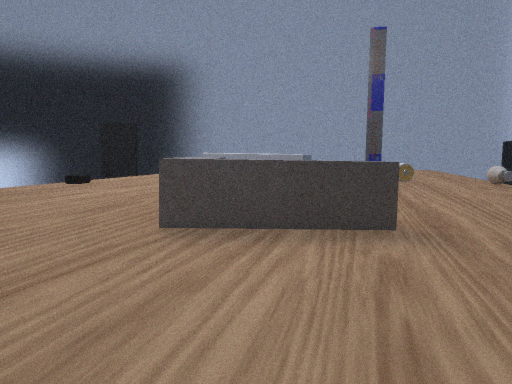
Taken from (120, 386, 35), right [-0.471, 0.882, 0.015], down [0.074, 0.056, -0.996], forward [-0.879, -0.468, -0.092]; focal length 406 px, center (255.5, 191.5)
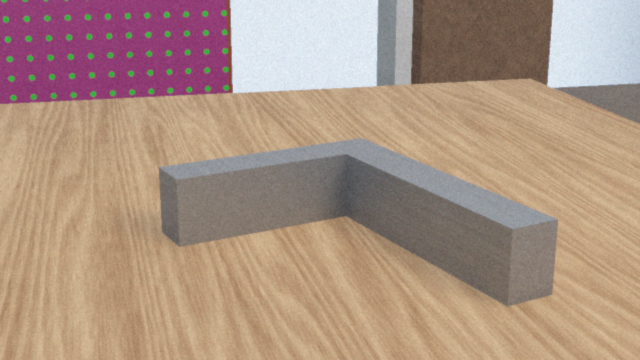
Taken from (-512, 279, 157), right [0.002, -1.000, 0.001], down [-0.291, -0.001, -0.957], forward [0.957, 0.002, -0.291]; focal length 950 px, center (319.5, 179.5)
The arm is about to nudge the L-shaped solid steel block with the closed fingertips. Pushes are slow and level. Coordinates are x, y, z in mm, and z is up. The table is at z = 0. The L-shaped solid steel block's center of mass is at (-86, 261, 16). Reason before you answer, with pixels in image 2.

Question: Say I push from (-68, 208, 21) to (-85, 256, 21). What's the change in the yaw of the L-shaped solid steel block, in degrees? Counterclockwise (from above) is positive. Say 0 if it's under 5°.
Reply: Center of mass: (358, 203)
Path: (466, 182) to (369, 192)
Looking along the push, its line passes 1 mm left of the center of mass.
That leaves almost no lever to turn it.
Answer: 0
